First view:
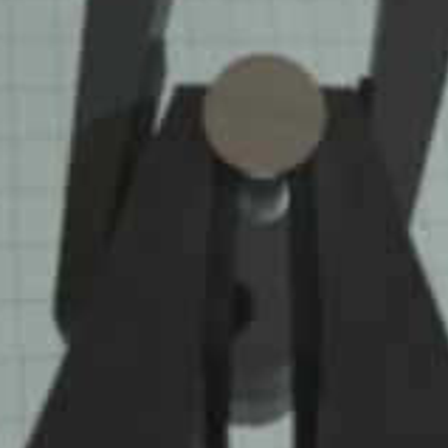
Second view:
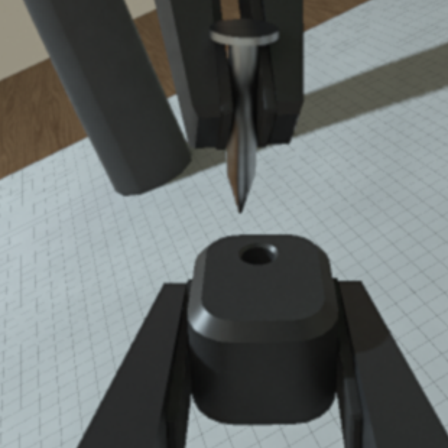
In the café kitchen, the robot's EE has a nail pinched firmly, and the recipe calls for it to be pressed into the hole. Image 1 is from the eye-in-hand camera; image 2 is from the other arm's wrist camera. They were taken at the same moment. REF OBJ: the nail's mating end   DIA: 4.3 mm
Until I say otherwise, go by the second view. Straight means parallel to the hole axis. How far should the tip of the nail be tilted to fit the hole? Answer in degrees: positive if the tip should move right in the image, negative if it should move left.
+2°
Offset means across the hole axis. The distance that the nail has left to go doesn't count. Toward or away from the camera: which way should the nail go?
Away from the camera
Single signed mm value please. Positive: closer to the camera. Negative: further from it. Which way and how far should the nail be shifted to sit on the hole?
-6
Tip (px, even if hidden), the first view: (263, 217)
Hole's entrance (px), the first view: (223, 304)
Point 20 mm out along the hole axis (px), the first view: (227, 250)
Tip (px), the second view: (240, 212)
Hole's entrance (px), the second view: (258, 253)
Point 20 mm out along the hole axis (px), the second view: (256, 137)
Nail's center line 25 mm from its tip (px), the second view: (243, 50)
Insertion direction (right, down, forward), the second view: [0.01, 0.95, 0.30]
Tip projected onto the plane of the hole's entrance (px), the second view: (241, 275)
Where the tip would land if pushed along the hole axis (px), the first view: (258, 248)
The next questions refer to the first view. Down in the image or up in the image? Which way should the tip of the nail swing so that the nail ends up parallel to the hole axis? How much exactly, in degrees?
Up, 1°
